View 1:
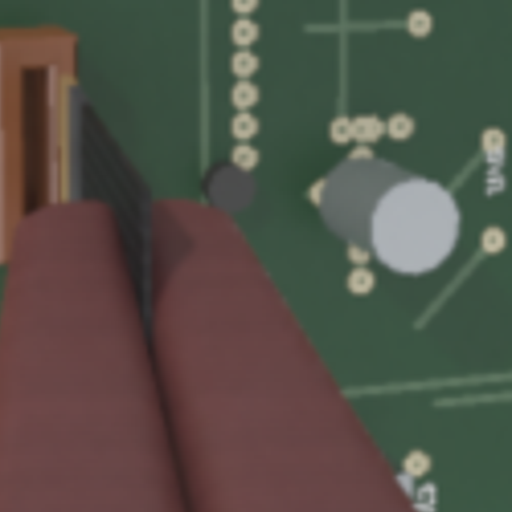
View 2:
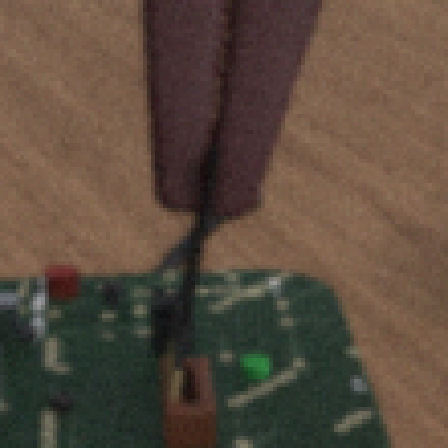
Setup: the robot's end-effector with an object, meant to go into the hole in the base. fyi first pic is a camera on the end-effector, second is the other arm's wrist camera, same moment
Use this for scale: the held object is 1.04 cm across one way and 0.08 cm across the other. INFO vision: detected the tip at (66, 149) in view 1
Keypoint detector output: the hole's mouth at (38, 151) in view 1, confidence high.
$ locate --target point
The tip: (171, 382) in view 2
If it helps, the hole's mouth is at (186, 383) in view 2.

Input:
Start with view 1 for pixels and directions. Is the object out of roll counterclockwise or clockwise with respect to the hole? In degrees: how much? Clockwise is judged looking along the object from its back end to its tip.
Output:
0 degrees

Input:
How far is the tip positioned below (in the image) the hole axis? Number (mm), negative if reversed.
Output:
-0.1

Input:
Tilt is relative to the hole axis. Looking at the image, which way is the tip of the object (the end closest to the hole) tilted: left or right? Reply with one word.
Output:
right

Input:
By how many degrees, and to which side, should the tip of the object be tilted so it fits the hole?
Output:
10° to the left
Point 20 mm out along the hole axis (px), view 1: (143, 233)
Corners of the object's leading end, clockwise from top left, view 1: (59, 74), (71, 74), (72, 223), (61, 223)
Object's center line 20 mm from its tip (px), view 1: (112, 233)
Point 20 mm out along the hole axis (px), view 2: (184, 228)
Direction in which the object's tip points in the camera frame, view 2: [-0.15, 0.87, 0.47]
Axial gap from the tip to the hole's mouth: 0.2 mm
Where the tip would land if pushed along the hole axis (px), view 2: (171, 384)
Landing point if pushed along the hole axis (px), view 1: (65, 148)
